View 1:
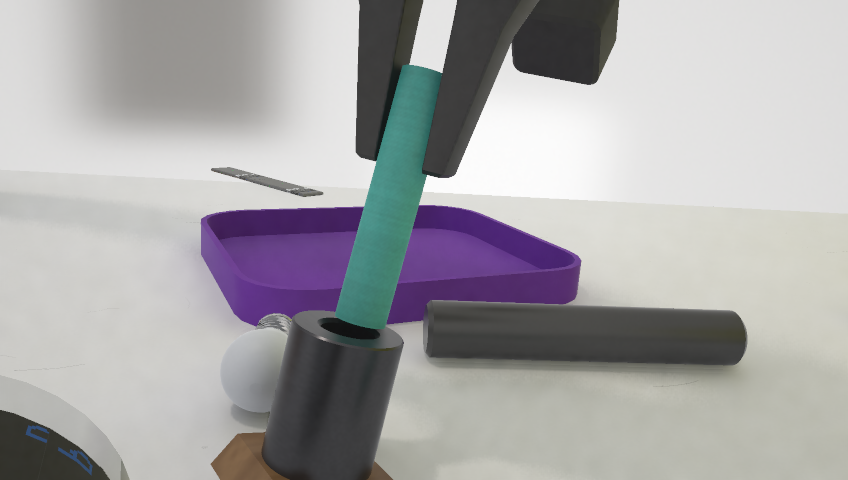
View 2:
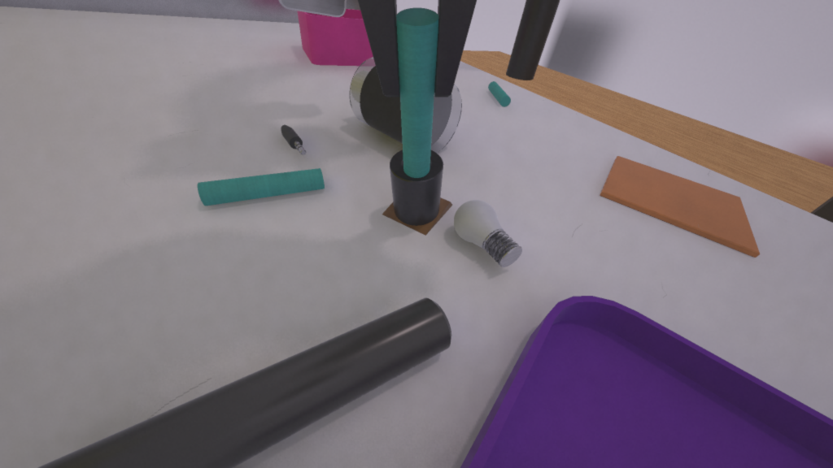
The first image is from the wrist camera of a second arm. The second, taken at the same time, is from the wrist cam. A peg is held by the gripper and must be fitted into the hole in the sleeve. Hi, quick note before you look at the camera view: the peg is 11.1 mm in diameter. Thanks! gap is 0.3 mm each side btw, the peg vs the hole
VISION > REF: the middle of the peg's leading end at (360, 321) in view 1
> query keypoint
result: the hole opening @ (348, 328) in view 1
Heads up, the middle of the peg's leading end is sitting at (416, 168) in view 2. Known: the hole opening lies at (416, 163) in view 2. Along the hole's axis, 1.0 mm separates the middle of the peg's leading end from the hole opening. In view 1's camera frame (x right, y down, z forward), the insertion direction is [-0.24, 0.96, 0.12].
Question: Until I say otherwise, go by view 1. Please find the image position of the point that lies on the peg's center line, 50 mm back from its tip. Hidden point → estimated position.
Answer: (422, 94)
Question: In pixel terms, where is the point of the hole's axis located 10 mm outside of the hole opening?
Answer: (360, 282)
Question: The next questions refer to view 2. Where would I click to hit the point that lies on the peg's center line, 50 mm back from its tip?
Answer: (417, 35)
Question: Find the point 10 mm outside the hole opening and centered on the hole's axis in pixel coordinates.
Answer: (416, 143)
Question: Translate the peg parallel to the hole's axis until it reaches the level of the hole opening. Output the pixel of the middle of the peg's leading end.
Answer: (416, 170)
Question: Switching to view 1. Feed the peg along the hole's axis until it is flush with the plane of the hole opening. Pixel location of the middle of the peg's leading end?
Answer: (359, 325)
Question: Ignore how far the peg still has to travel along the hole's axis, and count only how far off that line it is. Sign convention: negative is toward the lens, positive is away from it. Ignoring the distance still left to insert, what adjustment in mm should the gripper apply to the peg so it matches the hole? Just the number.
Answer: -4
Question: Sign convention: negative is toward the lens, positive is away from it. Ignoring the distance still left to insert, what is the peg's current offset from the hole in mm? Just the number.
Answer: 4
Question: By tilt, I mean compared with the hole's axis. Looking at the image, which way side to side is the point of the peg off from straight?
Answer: Left
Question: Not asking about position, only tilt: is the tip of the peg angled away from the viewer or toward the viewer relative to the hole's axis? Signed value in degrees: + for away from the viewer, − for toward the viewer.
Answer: -4
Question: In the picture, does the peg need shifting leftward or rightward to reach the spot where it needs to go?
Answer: It needs shifting leftward.
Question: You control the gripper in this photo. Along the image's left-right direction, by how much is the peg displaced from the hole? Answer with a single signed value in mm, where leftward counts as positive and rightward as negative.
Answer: -2 mm
